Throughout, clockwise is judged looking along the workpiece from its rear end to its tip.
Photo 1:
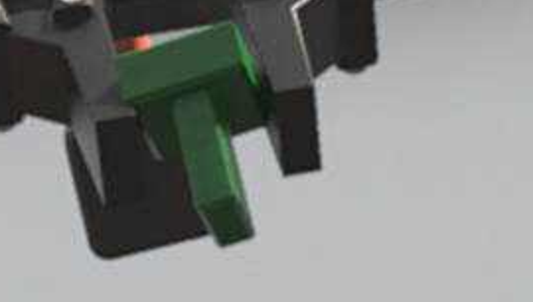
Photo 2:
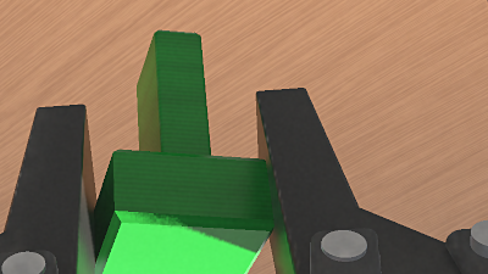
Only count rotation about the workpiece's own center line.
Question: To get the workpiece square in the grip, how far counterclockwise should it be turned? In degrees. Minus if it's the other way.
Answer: 14
